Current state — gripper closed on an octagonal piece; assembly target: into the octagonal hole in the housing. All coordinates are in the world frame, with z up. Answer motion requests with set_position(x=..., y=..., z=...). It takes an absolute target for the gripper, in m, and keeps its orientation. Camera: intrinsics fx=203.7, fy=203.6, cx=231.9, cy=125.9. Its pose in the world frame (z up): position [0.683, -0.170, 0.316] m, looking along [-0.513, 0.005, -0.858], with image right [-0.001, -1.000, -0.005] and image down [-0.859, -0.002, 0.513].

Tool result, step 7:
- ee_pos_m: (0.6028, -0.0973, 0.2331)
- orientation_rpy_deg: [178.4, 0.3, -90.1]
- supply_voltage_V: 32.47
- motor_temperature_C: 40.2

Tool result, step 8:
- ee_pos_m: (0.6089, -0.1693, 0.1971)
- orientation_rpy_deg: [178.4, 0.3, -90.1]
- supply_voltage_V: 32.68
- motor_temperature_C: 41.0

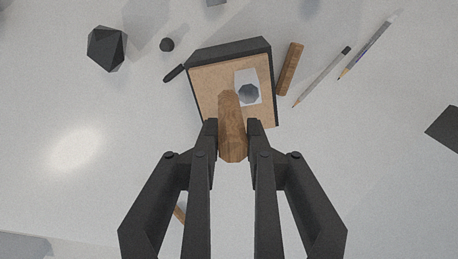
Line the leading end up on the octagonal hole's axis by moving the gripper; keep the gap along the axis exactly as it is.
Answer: set_position(x=0.6126, y=-0.1882, z=0.1971)
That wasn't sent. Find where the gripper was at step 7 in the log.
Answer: (0.6028, -0.0973, 0.2331)
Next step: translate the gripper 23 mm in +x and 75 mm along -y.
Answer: set_position(x=0.6319, y=-0.2443, z=0.1971)
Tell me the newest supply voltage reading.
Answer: 32.68 V
